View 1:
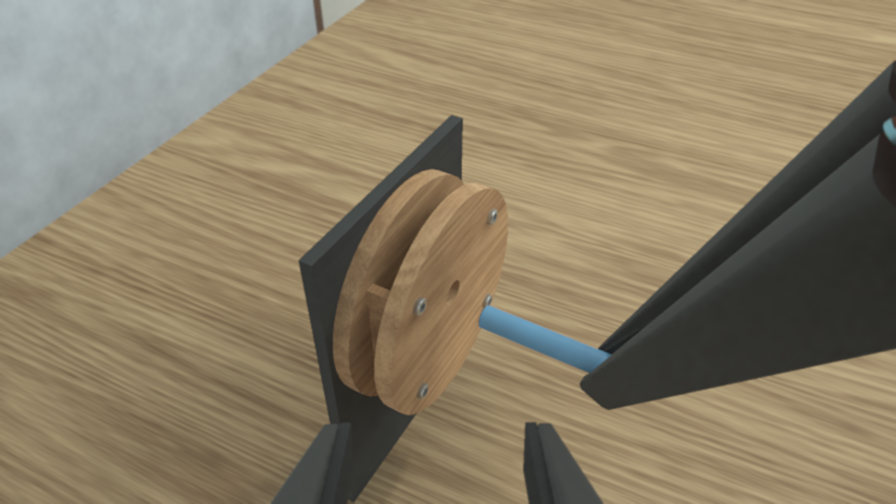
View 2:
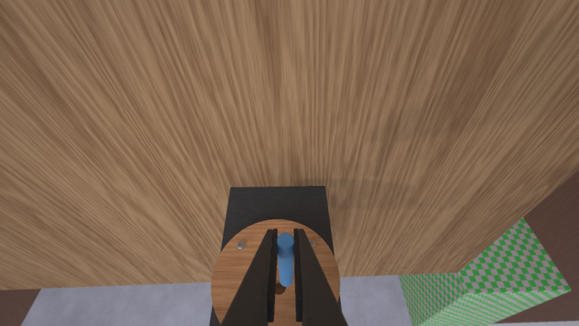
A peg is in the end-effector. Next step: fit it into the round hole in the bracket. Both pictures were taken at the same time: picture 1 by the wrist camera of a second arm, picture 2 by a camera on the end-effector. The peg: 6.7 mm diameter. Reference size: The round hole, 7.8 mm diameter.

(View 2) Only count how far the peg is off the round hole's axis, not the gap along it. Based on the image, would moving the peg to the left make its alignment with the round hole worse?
No
